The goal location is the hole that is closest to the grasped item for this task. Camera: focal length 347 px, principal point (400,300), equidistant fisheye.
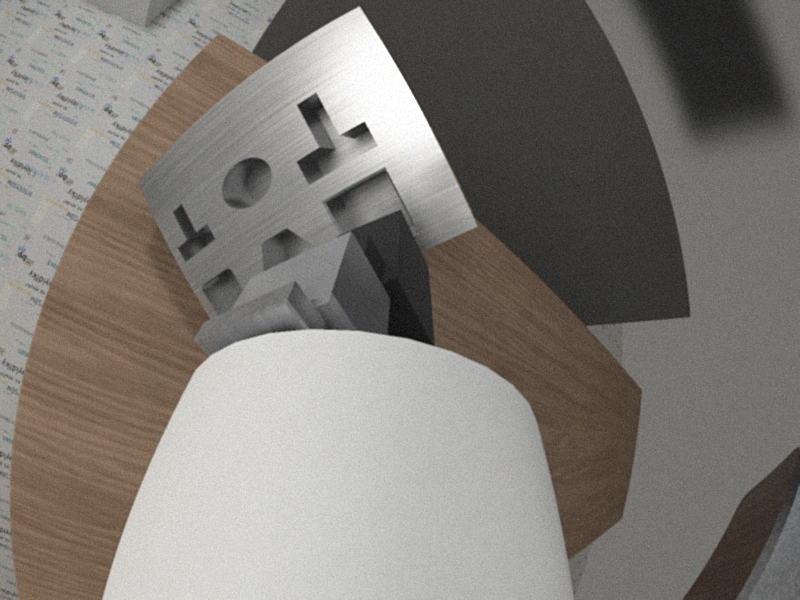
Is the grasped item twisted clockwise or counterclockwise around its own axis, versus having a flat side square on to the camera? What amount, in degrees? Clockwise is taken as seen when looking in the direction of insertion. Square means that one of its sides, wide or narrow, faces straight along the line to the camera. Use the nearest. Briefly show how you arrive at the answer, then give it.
Across its tip, its midline runs from (353,263) to (415,239)
Square to the camera, that would run from (349,247) to (417,256)
So it's rolled about 32° counterclockwise
Answer: counterclockwise, 32°
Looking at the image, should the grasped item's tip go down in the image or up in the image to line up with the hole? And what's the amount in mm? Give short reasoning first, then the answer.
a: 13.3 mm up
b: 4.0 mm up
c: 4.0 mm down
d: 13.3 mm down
Tip at (383,251), hole at (369,216)
Gap along the axis ≈ 14.2 mm
Pushed straight in, it lands at (388,244)
Its miss has a component of 27.2 px down in the image
Scale that way ≈ 2.04 px/mm
Offset = 27.2 / 2.04 = 13.3 mm
Answer: a
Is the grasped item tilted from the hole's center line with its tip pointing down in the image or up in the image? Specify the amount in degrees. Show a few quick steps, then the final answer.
Tip at (383,251)
10 mm back along its center line: (381,263)
If it were straight, that would be at (379,257)
The difference has a component of 5.6 px down in the image
At about 2.3 px/mm, that's 5.6 / 2.3 = 2.4 mm
Its tail end leans asin(2.4 / 10) = 14° that way, so its tip points up in the image
Answer: up, 14°
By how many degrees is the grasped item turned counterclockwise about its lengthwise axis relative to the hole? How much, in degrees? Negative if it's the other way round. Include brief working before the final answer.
Across its tip, its midline runs from (353,263) to (415,239)
Matched to the hole, that would run from (354,265) to (414,237)
So it's rolled about 4° clockwise
Answer: -4
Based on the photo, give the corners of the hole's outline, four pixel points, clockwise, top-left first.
(324,202), (384,170), (416,232), (356,261)
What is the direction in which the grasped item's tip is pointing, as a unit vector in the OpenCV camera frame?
[0.02, -0.59, 0.80]
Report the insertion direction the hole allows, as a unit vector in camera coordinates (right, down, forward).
[0.12, -0.38, 0.92]
